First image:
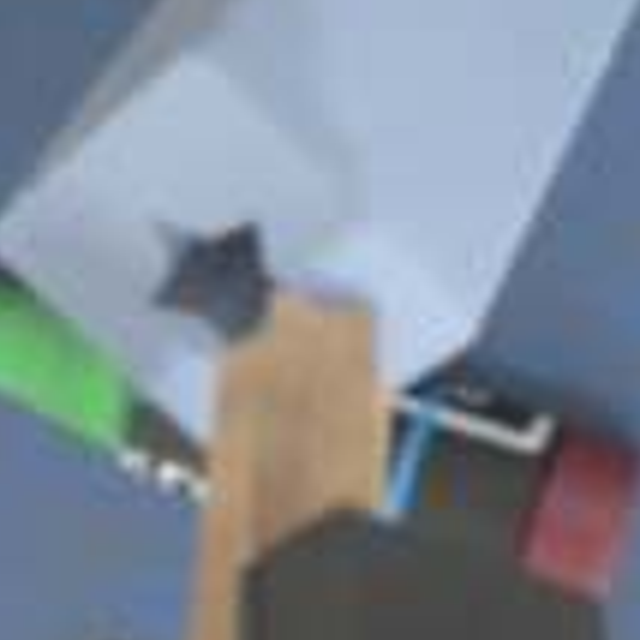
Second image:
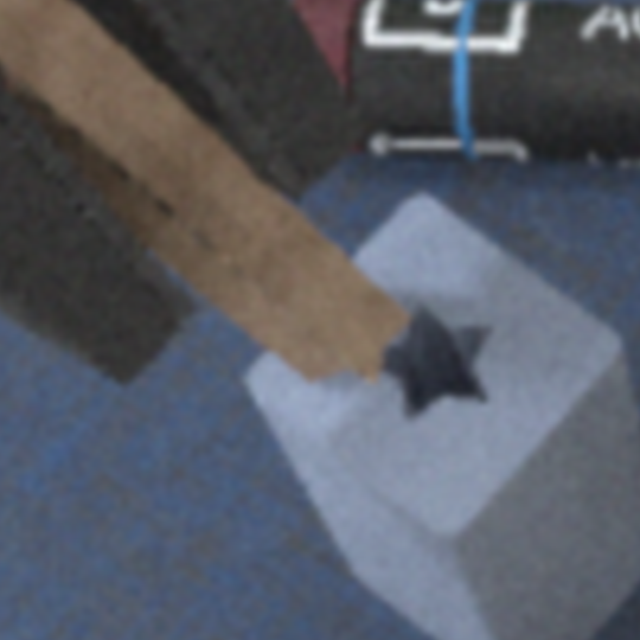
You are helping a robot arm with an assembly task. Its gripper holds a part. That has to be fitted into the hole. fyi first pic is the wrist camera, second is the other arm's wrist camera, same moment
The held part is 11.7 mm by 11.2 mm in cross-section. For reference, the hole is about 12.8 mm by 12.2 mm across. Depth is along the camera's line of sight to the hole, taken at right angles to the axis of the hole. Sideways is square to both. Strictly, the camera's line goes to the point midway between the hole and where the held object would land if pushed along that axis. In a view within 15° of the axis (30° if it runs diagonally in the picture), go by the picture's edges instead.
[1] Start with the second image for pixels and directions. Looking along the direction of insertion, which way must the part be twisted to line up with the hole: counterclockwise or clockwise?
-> counterclockwise

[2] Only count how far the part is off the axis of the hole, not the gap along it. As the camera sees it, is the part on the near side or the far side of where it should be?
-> the far side

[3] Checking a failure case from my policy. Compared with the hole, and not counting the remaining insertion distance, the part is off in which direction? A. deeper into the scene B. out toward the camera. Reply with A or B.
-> A

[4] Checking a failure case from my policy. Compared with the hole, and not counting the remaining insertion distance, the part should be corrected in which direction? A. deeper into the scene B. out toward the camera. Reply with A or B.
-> B

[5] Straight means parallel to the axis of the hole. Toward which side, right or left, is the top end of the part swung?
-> left

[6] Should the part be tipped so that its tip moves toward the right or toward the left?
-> Its tip should move toward the left.

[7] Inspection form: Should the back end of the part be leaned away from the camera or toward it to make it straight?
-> The back end should be leaned 9° toward the camera.

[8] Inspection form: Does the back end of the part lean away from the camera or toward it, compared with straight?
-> The back end leans 9° away from the camera.

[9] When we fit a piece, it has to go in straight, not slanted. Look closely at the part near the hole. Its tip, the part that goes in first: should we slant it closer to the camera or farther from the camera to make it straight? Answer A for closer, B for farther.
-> B

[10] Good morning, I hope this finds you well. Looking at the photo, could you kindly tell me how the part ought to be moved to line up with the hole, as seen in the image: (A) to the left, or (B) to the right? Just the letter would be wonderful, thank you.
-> B

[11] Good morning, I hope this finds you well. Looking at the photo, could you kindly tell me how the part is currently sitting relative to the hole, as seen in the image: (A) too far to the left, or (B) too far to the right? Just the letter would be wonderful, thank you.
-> A

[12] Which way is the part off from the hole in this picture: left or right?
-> left
